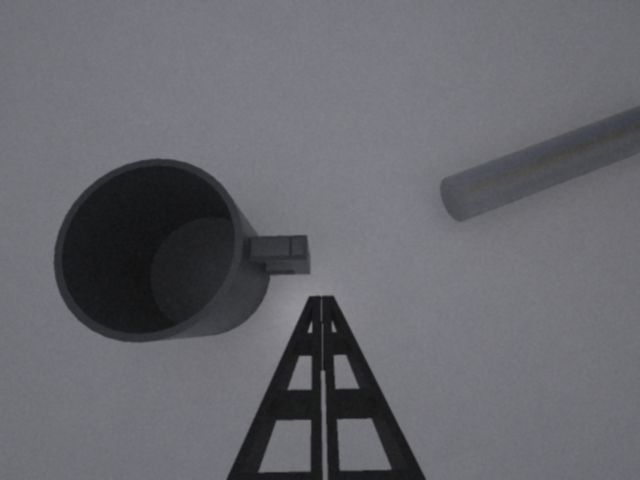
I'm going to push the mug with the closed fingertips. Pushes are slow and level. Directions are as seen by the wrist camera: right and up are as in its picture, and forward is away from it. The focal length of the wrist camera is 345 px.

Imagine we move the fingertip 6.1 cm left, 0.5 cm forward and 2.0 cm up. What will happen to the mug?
It slides along with almost no turn.

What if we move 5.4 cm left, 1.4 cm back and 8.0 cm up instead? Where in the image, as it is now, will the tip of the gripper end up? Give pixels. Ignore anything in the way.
(189, 111)

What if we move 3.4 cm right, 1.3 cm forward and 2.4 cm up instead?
(391, 246)

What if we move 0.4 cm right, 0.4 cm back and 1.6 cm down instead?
(331, 339)
